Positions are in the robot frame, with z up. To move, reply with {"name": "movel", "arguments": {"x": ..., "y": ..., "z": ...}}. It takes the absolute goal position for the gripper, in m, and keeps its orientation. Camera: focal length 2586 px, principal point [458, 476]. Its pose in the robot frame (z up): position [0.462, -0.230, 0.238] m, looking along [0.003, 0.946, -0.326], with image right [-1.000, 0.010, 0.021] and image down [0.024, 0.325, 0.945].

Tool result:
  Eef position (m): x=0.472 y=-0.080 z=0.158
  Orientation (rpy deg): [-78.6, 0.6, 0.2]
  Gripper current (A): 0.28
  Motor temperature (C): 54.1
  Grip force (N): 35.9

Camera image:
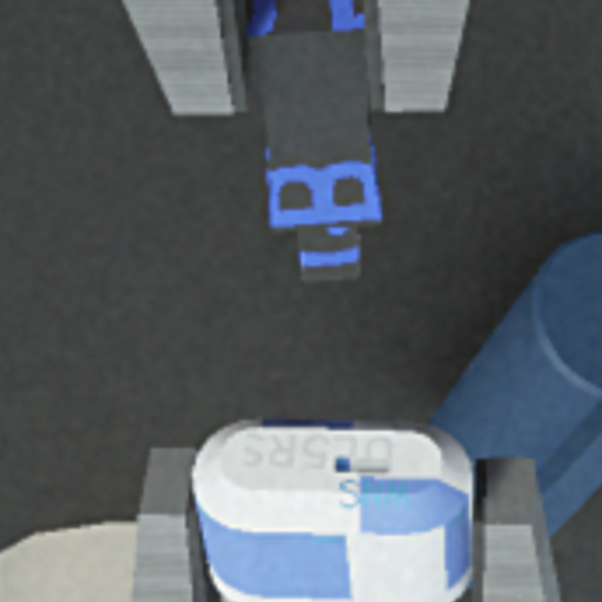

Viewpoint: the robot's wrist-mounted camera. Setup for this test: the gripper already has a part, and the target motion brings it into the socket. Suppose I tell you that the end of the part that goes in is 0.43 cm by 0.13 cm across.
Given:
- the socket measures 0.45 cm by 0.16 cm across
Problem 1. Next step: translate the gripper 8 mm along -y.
{"name": "movel", "arguments": {"x": 0.472, "y": -0.088, "z": 0.158}}

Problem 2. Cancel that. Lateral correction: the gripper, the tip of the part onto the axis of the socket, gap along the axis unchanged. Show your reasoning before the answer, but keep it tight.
Now at x=0.472 y=-0.080 z=0.158
Move by x=-0.001 y=-0.001 z=0.004
x: 0.472 - 0.001 = 0.471
y: -0.080 - 0.001 = -0.081
z: 0.158 + 0.004 = 0.162
Answer: {"name": "movel", "arguments": {"x": 0.471, "y": -0.081, "z": 0.162}}
